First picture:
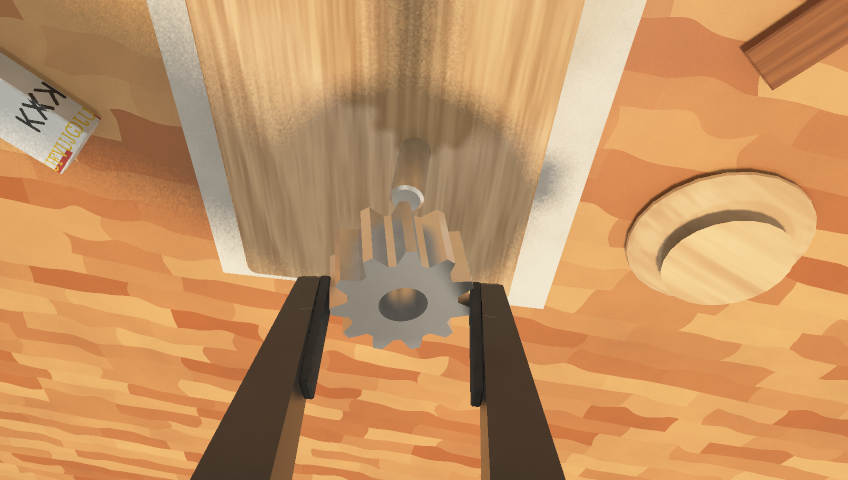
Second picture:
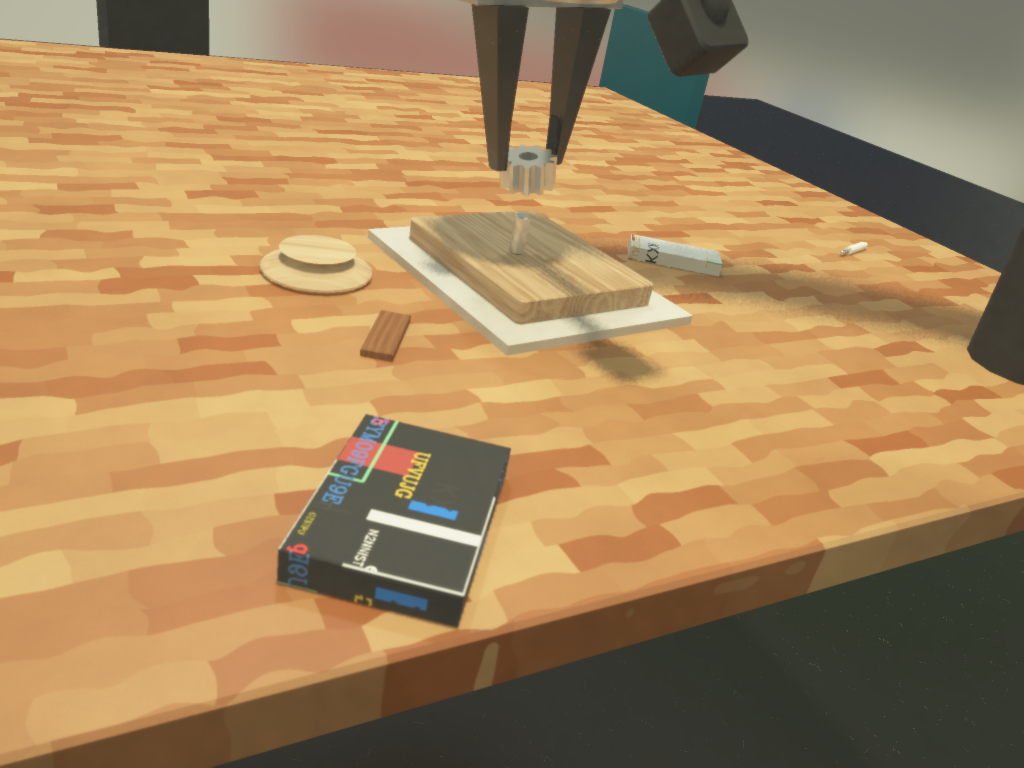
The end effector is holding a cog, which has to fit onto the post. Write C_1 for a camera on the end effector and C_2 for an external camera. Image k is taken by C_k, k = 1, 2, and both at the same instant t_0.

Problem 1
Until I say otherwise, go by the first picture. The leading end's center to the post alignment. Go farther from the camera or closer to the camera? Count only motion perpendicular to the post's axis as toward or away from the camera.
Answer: Closer

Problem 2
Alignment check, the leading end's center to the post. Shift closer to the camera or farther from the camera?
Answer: Closer

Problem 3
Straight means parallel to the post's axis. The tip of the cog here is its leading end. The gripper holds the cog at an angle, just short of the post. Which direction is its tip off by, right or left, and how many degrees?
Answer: Left, 11 degrees
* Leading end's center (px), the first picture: (397, 253)
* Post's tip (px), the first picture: (406, 200)
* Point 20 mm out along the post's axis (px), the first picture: (397, 250)
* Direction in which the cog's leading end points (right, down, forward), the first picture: [-0.11, -0.66, 0.74]
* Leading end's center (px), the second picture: (527, 183)
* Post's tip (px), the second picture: (522, 215)
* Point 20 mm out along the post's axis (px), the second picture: (528, 184)
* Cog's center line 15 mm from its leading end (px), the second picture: (528, 160)
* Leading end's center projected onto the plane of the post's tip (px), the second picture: (521, 214)
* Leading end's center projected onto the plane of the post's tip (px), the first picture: (406, 203)
